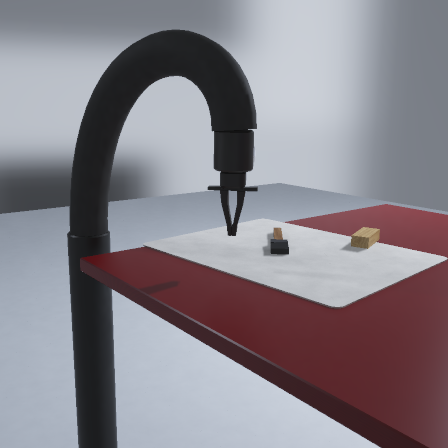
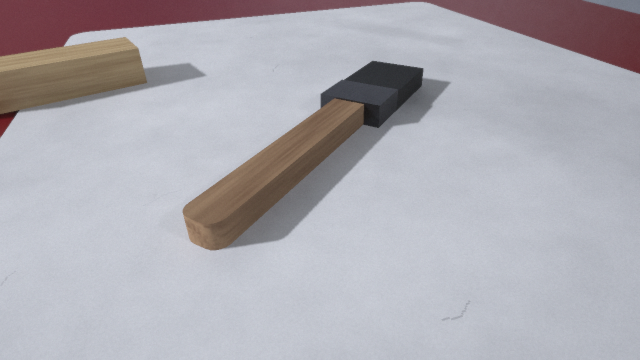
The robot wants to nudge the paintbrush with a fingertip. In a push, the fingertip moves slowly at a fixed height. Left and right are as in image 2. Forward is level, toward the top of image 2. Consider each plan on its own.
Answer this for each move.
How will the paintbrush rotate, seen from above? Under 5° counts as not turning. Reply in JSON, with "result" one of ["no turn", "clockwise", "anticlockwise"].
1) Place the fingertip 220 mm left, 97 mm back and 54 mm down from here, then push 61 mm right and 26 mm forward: {"result": "clockwise"}
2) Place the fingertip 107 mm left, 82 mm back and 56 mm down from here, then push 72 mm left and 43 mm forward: {"result": "anticlockwise"}
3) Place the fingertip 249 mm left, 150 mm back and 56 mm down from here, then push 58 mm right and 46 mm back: {"result": "anticlockwise"}
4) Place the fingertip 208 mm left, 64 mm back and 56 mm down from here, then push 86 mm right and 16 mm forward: {"result": "clockwise"}
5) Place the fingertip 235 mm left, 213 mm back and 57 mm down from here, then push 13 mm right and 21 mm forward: {"result": "no turn"}
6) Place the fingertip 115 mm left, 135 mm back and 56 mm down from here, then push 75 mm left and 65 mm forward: {"result": "anticlockwise"}
